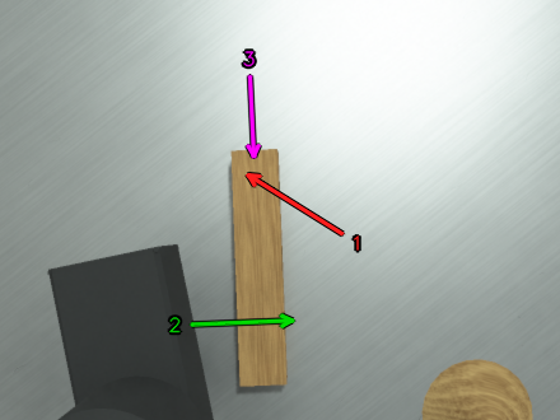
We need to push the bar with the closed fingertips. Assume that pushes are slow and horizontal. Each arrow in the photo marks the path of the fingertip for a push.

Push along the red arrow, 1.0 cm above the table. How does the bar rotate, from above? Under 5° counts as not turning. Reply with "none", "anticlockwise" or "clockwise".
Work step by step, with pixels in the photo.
The push goes from [341, 233] to [248, 175].
In the photo, it goes mostly left.
The center of mass is at [259, 266].
The push's line passes above the center of mass.
Pushing left, above the center of mass, turns it counterclockwise.
Answer: anticlockwise
